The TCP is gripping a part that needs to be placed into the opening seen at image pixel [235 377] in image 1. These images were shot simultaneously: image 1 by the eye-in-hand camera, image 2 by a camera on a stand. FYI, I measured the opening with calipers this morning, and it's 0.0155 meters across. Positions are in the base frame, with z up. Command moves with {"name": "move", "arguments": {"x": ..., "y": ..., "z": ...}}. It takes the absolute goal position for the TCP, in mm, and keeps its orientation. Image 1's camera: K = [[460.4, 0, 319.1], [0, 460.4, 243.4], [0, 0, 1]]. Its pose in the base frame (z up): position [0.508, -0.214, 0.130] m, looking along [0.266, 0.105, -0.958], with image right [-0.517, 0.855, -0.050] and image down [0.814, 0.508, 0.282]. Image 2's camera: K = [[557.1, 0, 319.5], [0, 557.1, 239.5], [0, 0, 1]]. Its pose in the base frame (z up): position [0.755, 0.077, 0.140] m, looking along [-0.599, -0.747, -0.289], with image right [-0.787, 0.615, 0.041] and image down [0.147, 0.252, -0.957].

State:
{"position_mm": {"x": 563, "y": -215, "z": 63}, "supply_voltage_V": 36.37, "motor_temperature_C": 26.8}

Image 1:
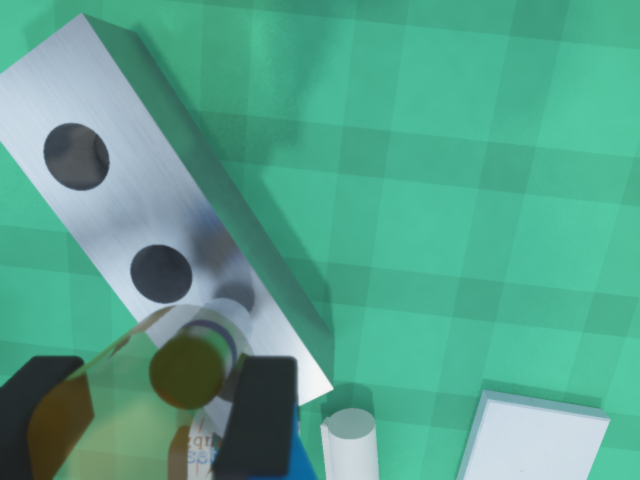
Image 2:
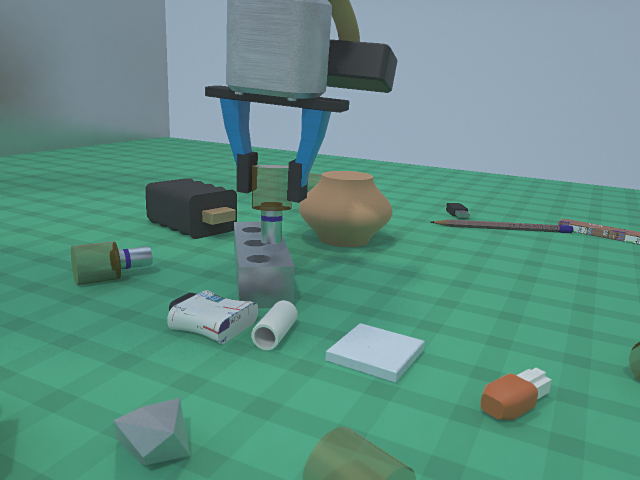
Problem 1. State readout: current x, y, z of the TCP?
{"x": 563, "y": -215, "z": 63}
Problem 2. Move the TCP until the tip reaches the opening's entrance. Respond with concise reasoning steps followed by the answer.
Now at {"x": 563, "y": -215, "z": 63}
Move by {"x": 15, "y": 10, "z": -6}
x: 563 + 15 = 578
y: -215 + 10 = -205
z: 63 - 6 = 57
Final answer: {"name": "move", "arguments": {"x": 578, "y": -205, "z": 57}}
